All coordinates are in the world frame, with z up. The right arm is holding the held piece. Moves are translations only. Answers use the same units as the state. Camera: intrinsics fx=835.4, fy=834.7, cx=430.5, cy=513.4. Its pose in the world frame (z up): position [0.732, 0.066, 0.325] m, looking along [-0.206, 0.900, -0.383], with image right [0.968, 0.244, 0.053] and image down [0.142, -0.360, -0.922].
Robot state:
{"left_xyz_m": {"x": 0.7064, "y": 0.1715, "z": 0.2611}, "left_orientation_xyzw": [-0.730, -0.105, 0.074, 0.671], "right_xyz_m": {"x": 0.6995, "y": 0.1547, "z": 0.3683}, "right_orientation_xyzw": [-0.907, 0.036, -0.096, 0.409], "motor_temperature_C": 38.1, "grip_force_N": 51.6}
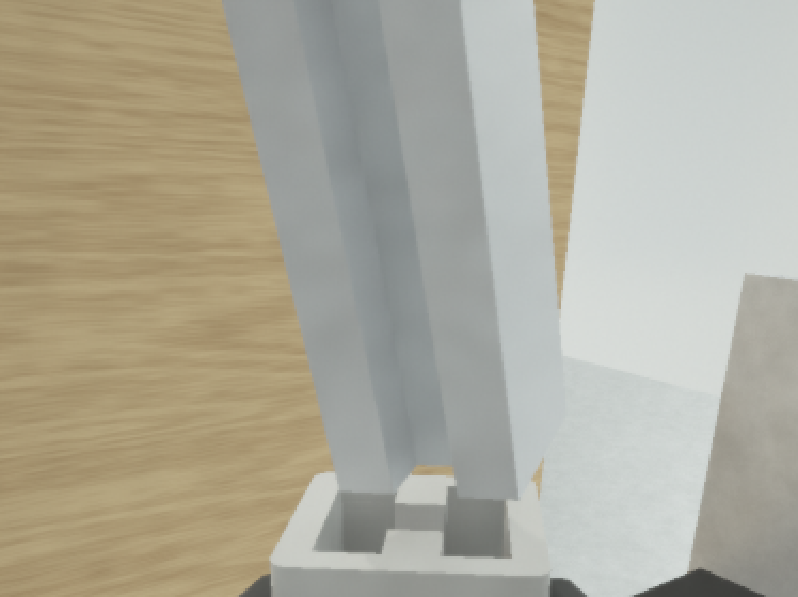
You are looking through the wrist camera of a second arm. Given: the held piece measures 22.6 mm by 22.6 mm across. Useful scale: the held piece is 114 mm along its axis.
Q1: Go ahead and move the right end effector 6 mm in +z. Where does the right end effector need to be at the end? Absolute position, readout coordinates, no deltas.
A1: {"x": 0.6995, "y": 0.1547, "z": 0.3743}
